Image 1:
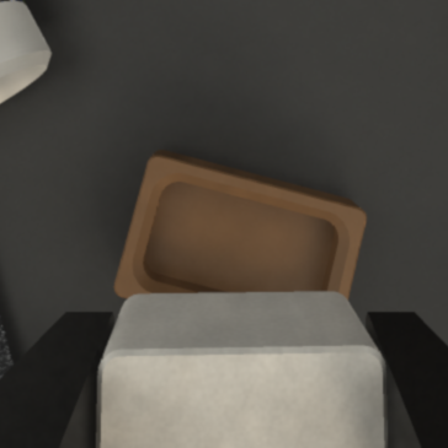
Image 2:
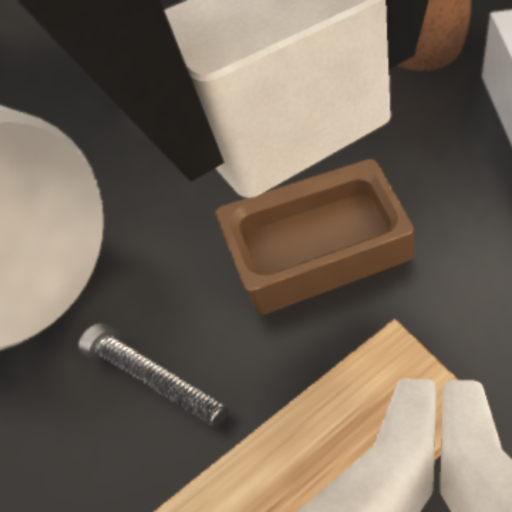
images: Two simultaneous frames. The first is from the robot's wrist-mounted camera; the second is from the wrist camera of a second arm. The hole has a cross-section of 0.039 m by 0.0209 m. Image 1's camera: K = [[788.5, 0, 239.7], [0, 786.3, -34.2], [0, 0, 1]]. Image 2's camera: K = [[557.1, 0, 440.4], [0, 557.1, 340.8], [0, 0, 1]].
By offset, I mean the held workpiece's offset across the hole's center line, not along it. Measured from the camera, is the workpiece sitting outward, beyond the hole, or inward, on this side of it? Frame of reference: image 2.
Inward

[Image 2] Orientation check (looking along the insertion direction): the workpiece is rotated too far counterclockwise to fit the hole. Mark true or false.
True

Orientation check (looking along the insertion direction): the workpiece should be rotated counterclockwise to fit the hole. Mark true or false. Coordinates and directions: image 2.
False

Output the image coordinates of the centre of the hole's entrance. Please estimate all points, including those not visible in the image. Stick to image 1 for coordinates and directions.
[241, 252]

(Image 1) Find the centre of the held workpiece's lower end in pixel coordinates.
[236, 352]

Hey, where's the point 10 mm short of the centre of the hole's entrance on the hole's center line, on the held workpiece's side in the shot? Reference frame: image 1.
[243, 263]

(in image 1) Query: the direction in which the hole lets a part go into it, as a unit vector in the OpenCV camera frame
[-0.04, 0.14, 0.99]

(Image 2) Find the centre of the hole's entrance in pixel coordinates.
[314, 219]

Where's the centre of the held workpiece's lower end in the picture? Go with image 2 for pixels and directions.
[298, 133]

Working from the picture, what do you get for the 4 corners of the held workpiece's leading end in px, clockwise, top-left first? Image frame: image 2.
[200, 148], [343, 75], [391, 119], [247, 201]

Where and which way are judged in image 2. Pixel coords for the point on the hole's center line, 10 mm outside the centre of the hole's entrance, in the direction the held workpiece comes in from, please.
[308, 194]

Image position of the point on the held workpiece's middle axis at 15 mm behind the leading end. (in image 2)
[284, 70]

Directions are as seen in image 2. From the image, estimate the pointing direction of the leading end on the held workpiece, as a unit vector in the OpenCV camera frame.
[-0.05, 0.44, 0.90]

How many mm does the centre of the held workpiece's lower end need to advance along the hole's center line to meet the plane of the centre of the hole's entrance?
37.3 mm

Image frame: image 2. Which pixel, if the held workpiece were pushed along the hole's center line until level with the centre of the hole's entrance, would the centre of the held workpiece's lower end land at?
[323, 241]

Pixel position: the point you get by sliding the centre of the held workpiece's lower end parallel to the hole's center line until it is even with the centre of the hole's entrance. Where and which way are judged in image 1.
[230, 290]
